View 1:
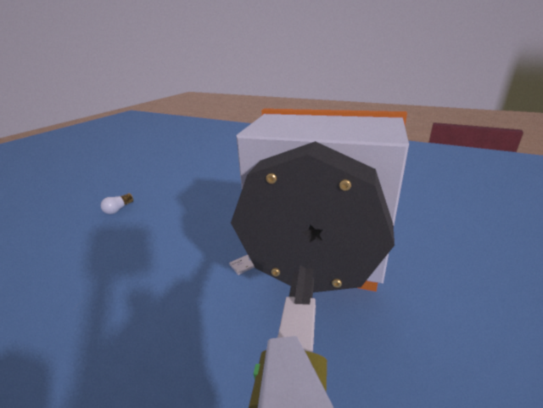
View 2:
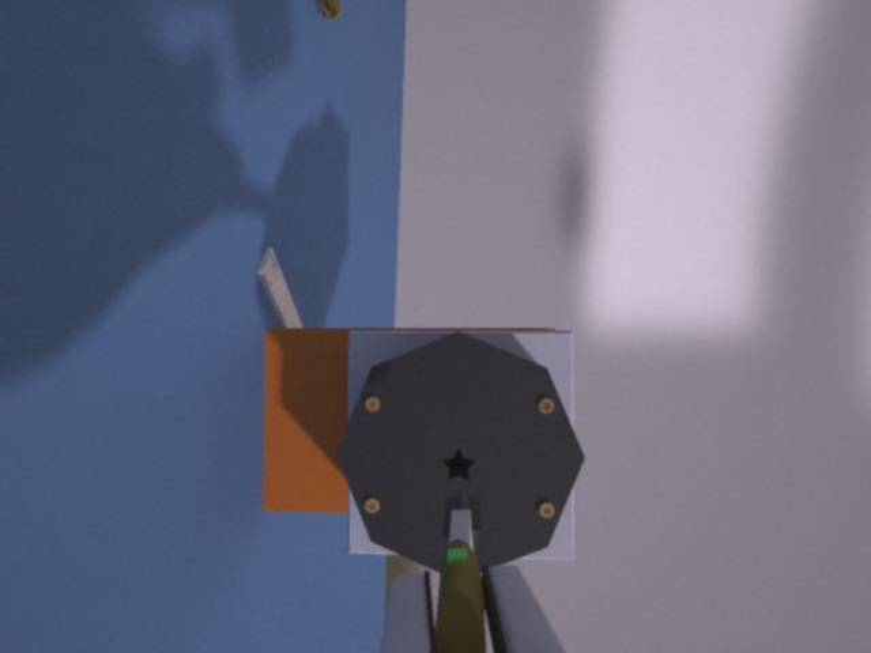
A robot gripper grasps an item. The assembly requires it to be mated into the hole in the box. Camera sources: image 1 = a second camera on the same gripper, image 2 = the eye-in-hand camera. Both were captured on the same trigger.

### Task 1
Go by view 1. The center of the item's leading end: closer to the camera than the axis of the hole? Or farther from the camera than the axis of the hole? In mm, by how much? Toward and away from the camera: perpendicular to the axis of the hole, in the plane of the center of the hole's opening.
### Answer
Closer, 1.9 mm
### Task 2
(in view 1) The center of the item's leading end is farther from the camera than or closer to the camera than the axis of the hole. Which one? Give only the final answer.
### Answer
Closer
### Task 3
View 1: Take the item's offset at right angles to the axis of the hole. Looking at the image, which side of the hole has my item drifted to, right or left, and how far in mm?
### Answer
Right, 1.4 mm
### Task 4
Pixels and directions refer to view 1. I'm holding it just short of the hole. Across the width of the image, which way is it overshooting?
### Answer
To the right.
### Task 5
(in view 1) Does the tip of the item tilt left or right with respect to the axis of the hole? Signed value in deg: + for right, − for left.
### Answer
-6
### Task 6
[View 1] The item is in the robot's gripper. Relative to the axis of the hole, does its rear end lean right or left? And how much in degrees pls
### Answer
Right, 6 degrees
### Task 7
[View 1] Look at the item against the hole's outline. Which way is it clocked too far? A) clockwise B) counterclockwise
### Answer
B
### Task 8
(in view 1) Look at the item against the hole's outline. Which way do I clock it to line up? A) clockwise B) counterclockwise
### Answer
A
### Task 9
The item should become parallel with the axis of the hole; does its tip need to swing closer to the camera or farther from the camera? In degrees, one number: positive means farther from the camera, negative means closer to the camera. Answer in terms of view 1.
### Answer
-1
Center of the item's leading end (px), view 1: (304, 273)
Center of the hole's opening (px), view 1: (313, 234)
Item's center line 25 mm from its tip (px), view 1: (297, 327)
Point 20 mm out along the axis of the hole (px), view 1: (304, 261)
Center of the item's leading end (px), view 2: (462, 502)
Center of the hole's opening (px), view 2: (458, 466)
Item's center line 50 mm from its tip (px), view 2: (460, 649)
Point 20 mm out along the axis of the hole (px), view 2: (457, 485)
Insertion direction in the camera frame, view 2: [0.07, 0.02, 1.00]
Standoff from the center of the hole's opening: 28.7 mm
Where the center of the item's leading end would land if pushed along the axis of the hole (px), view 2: (463, 472)
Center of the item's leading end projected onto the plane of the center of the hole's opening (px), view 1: (317, 231)
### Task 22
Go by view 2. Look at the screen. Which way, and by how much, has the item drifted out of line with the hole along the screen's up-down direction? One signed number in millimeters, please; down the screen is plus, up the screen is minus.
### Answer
+1.8 mm
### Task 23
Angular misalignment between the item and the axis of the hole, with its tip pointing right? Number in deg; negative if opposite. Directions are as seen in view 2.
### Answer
0
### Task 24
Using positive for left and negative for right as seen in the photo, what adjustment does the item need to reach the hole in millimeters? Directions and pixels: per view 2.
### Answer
+1.5 mm
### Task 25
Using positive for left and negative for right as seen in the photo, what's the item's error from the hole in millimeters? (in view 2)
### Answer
-1.5 mm
